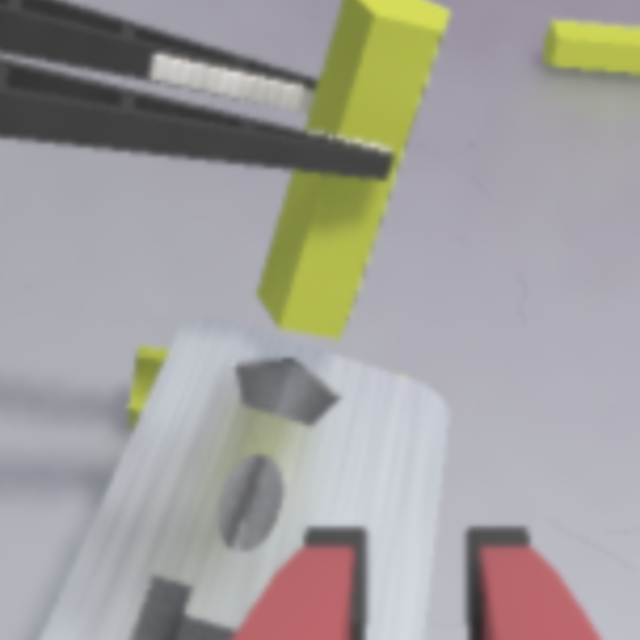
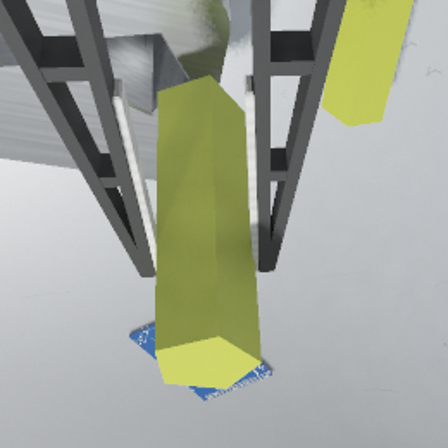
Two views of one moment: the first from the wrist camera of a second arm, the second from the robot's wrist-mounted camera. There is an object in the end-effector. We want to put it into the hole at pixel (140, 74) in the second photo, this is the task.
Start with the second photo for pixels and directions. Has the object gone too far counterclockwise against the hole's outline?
Yes
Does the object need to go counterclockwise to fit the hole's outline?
No
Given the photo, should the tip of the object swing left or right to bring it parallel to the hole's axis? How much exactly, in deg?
0°
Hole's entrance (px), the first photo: (284,389)
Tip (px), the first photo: (305,312)
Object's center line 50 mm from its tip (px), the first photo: (385,56)
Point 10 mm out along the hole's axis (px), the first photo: (300,341)
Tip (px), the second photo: (199,113)
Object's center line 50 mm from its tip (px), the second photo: (204,320)
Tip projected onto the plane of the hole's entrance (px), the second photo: (198,82)
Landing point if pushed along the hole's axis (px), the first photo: (291,353)
